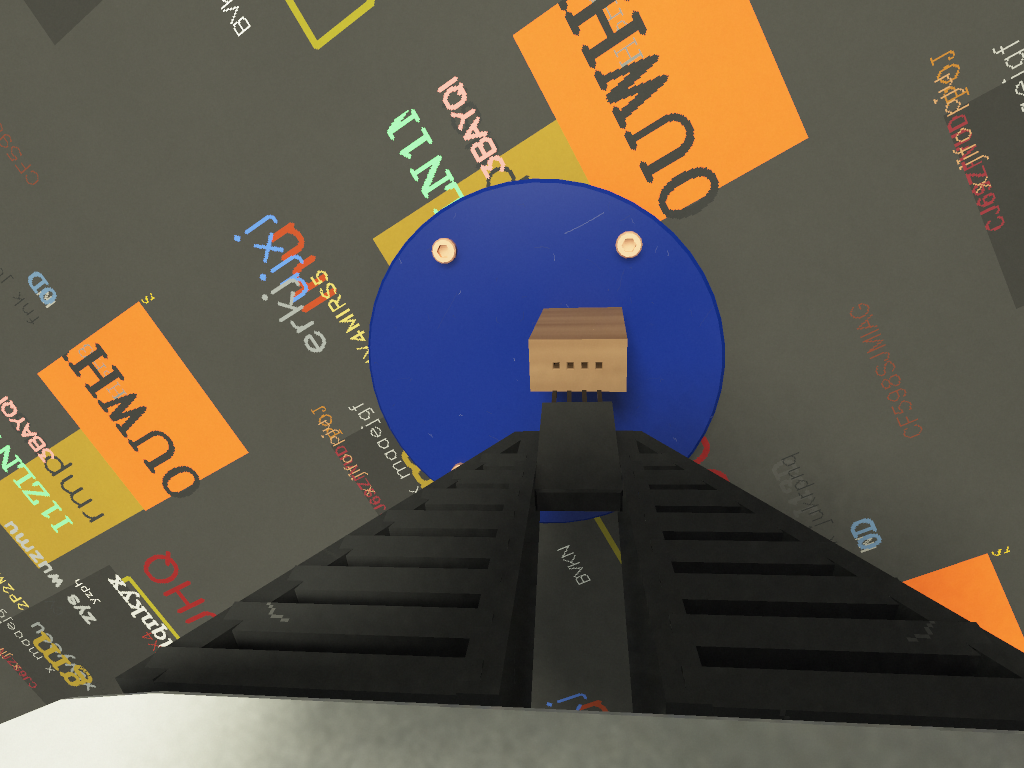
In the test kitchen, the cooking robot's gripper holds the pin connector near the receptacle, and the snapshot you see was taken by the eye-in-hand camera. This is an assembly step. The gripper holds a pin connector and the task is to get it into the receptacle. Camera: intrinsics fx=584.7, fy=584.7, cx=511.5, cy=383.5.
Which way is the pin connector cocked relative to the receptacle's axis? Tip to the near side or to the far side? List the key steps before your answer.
If it were straight, the pin connector would be seen about 19° from end-on
It's seen about 28° from end-on
Its tail end leans 28 - 19 = 9° to the far side, so its tip points to the near side
Final answer: near side
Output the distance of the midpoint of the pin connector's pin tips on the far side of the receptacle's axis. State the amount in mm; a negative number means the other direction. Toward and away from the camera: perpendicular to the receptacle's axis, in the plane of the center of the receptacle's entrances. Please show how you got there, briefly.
Tip at (576, 392), receptacle at (577, 365)
Gap along the axis ≈ 5.4 mm
Pushed straight in, it lands at (577, 382)
Its miss has a component of 16.5 px to the far side
Scale that way ≈ 5.3 px/mm
Offset = 16.5 / 5.3 = 3.1 mm
Final answer: 3.1
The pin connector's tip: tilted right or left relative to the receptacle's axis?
left
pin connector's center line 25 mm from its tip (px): (578, 479)
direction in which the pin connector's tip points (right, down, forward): [0.09, -0.46, 0.88]
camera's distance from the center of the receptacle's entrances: 10.6 cm
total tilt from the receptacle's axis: 10 degrees
